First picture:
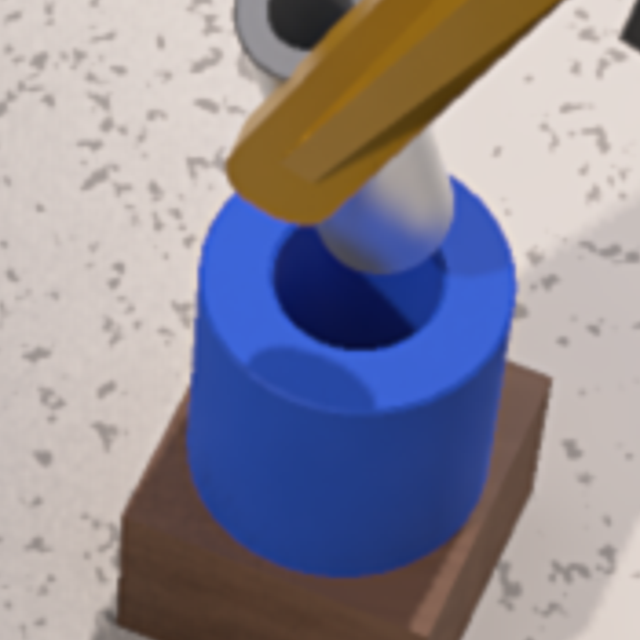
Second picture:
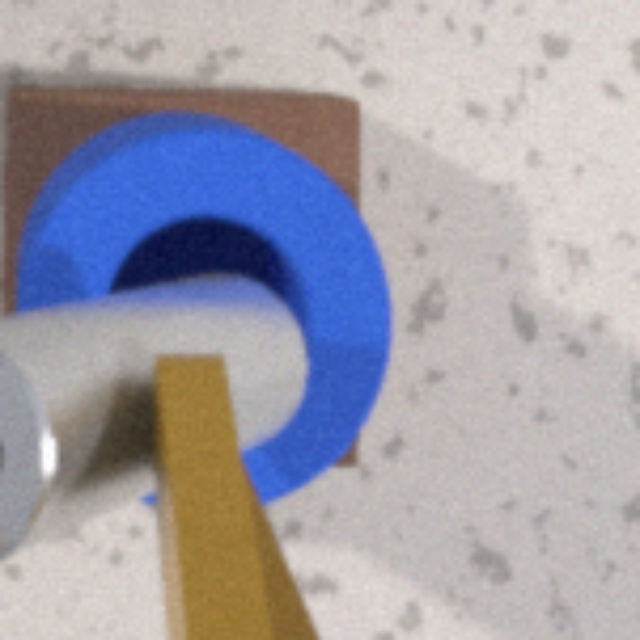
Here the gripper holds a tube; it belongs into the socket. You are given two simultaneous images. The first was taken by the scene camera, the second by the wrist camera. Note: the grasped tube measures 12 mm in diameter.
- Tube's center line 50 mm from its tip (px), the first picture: (317, 26)
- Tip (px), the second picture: (223, 362)

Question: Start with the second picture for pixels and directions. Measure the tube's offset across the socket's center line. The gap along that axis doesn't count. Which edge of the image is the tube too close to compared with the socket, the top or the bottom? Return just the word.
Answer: bottom

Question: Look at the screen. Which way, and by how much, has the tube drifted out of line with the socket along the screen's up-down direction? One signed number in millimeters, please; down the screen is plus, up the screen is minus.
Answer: +2 mm

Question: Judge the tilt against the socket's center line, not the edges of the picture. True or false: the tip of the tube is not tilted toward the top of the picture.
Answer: True
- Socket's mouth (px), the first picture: (357, 276)
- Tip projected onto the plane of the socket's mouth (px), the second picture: (211, 340)

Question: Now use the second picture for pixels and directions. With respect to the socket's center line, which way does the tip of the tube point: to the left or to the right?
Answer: Right

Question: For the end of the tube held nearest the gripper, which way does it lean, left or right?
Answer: left
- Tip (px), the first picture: (384, 206)
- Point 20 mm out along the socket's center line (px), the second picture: (227, 356)
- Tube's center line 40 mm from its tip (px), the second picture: (34, 422)
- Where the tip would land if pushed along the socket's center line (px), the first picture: (375, 278)
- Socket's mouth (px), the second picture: (205, 319)
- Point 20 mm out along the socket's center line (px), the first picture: (372, 147)
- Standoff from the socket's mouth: 0.011 m
